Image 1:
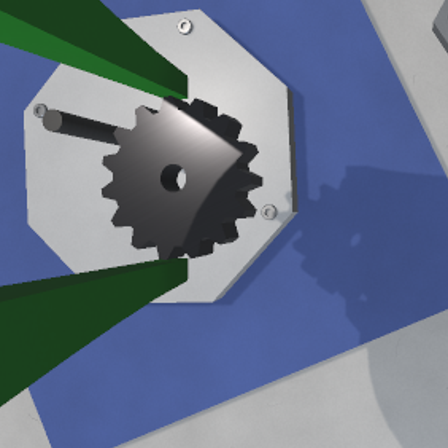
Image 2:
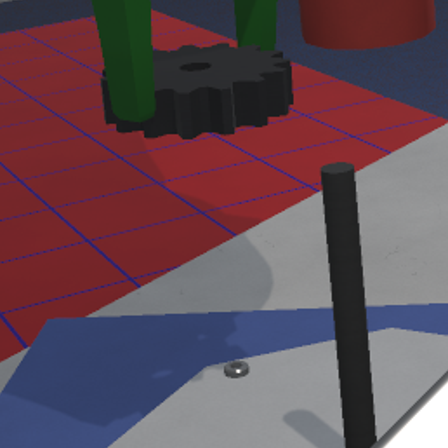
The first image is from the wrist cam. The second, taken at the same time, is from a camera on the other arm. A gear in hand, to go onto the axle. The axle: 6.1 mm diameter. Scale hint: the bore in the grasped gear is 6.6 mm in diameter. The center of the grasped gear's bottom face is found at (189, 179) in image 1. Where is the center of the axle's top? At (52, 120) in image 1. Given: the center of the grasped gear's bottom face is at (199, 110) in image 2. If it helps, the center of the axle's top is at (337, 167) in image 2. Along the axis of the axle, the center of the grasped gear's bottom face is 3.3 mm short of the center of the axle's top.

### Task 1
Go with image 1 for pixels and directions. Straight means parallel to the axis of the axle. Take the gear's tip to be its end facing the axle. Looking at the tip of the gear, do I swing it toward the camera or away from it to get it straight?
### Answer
Away
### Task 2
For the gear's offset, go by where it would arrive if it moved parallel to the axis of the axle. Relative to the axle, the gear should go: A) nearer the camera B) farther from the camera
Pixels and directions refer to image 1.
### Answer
B
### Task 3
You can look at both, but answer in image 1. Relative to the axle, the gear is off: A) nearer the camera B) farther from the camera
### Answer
A
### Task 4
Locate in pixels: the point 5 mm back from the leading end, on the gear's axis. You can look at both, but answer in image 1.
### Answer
(180, 178)
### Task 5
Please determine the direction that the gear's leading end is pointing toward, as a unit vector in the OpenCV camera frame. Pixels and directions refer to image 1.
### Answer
[0.26, 0.00, 0.97]
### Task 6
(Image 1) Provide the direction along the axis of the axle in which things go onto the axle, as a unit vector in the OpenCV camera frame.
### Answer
[0.22, 0.00, 0.98]
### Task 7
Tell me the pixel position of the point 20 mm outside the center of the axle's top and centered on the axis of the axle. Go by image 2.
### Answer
(327, 57)
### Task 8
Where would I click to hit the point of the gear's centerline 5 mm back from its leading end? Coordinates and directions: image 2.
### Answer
(197, 86)
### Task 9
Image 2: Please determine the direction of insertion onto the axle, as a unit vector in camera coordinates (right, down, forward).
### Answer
[0.10, 0.95, 0.30]
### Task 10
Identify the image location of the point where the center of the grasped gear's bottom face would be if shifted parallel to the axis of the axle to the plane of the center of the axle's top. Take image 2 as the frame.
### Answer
(200, 125)
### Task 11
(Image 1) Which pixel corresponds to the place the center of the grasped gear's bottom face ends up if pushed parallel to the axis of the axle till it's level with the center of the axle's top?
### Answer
(194, 180)
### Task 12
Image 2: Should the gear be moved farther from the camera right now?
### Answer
No
